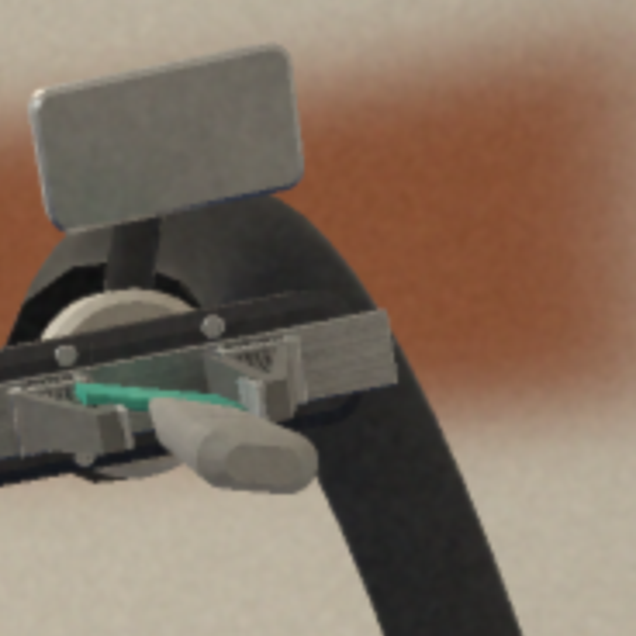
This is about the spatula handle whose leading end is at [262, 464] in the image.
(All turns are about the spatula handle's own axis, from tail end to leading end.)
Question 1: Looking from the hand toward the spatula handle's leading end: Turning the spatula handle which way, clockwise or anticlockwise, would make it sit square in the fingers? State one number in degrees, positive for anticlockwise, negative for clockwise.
-16

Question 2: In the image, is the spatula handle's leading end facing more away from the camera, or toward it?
toward

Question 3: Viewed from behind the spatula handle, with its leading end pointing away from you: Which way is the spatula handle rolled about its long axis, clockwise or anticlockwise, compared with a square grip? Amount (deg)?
anticlockwise, 16 degrees

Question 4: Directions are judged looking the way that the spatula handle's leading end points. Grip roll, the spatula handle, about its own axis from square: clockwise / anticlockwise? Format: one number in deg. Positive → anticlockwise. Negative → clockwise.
+16
